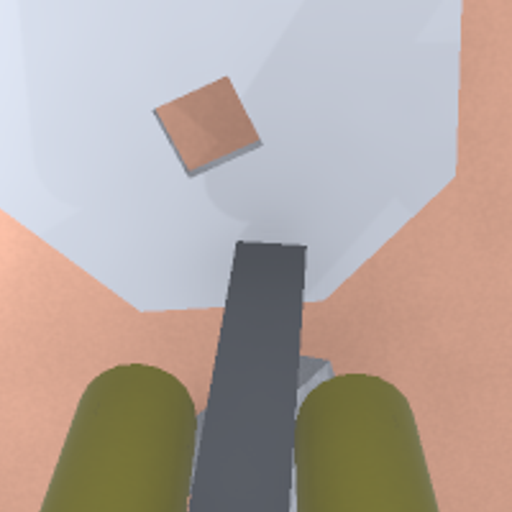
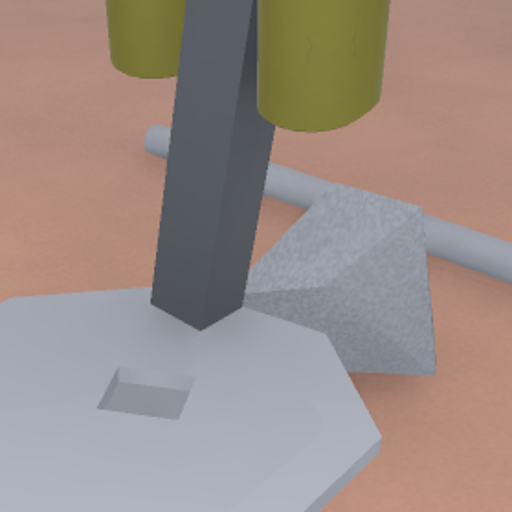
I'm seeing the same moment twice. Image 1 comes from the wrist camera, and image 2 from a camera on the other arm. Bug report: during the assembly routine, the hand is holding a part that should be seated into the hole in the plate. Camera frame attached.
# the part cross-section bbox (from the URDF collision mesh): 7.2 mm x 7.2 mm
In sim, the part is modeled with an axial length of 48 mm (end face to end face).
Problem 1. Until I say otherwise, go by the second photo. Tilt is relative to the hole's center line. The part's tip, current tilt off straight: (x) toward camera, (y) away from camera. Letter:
y
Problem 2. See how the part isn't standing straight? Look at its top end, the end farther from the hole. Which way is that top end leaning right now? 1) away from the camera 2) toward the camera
2
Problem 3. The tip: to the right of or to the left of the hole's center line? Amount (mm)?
Right, 5 mm
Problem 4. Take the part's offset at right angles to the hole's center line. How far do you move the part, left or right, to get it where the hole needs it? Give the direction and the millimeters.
5 mm left
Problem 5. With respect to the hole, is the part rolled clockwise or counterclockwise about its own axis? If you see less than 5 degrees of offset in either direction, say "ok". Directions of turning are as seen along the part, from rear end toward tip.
Clockwise
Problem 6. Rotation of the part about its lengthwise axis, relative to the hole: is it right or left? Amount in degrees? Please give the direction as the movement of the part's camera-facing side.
Left, 27 degrees
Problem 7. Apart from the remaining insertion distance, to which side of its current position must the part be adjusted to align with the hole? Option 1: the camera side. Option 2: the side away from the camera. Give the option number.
1
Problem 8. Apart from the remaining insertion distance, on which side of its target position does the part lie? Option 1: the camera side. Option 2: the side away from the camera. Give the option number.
2
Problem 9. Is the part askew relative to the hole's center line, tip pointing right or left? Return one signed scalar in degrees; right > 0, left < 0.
-5
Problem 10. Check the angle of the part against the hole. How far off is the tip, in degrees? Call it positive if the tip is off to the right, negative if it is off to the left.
-5°
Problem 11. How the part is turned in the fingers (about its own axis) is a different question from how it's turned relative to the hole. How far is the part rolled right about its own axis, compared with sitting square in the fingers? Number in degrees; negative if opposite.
0
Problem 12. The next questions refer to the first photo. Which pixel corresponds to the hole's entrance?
[208, 128]
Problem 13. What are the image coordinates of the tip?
[270, 273]
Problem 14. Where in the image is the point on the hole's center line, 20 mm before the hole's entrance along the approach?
[209, 220]
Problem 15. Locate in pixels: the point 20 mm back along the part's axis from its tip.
[256, 386]
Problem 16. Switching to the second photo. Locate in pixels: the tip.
[196, 305]
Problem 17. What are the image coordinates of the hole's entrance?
[147, 392]
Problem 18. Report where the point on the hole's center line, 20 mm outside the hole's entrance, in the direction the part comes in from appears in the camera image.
[149, 202]
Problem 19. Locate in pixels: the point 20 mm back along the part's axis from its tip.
[222, 131]
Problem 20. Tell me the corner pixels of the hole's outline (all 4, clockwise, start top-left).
[118, 366], [196, 376], [178, 420], [96, 408]
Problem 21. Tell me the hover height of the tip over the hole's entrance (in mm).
1 mm
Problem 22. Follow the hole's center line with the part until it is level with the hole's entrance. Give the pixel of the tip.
[196, 312]
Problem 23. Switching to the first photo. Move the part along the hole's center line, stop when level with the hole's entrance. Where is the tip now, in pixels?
[269, 269]
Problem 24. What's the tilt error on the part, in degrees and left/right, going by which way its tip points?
7° right
